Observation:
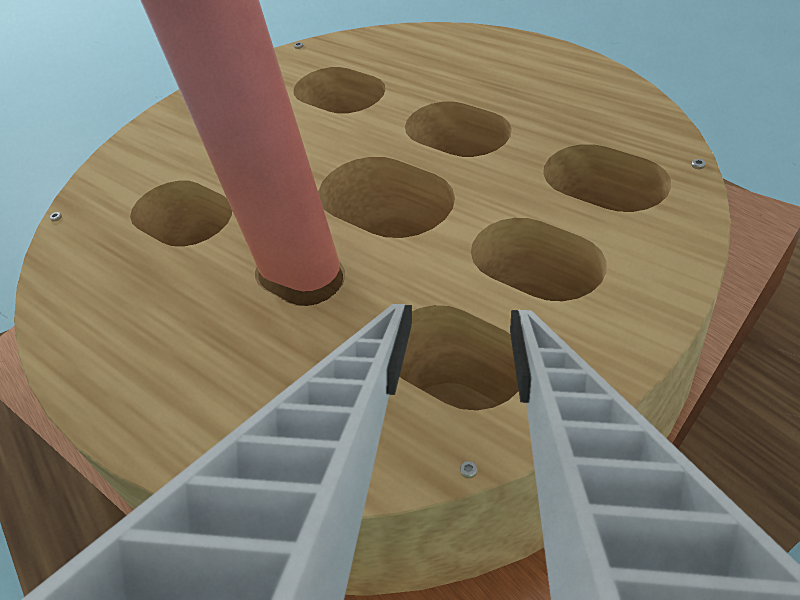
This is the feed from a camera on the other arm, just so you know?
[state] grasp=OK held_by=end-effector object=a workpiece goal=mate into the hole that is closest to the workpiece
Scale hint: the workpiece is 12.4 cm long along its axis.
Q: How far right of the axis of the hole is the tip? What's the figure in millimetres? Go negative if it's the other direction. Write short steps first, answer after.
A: Tip at [299, 267], hole at [299, 273]
Gap along the axis ≈ 4.2 mm
Pushed straight in, it lands at [302, 274]
Its miss has a component of 2.1 px right
Scale that way ≈ 2.64 px/mm
Offset = 2.1 / 2.64 = 0.8 mm
Final answer: +0.8
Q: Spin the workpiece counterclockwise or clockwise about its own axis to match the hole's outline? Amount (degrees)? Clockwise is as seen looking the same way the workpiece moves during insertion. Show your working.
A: Across its tip, its midline runs from [284, 285] to [313, 249]
Matched to the hole, that would run from [281, 283] to [316, 250]
So it's rolled about 8° counterclockwise
Final answer: Clockwise, 8 deg
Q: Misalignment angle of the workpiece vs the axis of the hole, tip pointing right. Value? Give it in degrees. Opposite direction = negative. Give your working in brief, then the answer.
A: Tip at [299, 267]
50 mm back along its center line: [260, 161]
If it were straight, that would be at [262, 160]
The difference has a component of 2.6 px left
At about 3.1 px/mm, that's 2.6 / 3.1 = 0.8 mm
Its rear end leans asin(0.8 / 50) = 1° that way, so its tip points right
Final answer: +1
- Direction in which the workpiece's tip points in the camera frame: [0.15, 0.65, 0.75]
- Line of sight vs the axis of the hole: 47 deg
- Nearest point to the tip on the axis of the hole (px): [296, 266]
